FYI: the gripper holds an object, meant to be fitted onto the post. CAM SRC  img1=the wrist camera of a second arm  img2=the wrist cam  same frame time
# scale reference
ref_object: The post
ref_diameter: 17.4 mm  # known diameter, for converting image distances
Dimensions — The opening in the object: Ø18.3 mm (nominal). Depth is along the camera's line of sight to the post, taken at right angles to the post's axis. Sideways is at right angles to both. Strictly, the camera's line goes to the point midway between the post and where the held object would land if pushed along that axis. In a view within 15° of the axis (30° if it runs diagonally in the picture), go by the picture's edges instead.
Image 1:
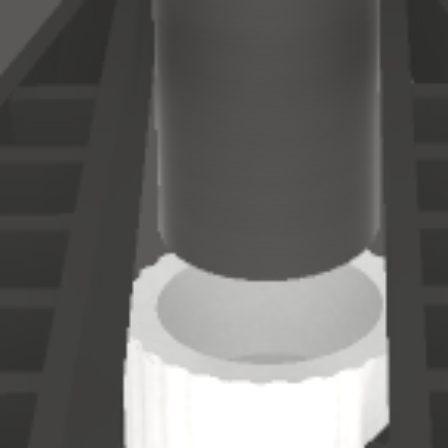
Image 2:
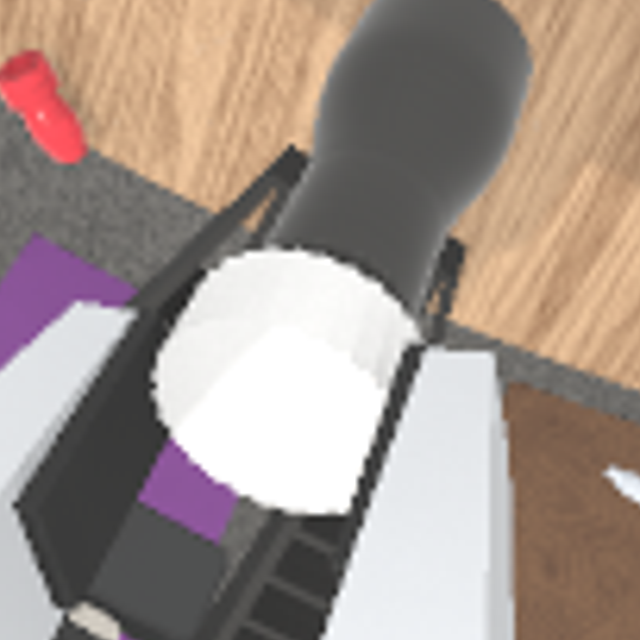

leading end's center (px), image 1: (269, 303)
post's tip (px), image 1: (269, 228)
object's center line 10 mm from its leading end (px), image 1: (270, 410)
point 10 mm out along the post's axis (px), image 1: (270, 337)
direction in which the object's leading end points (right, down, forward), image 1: [0.00, -0.93, -0.36]
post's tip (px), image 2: (327, 309)
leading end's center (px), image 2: (310, 347)
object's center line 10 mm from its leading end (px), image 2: (282, 408)
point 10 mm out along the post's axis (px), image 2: (301, 366)
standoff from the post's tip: 6.9 mm
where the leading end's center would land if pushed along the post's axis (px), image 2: (327, 309)
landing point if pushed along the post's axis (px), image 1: (269, 228)

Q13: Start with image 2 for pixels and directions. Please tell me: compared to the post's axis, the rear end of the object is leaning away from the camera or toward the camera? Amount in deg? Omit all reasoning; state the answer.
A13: 0 deg
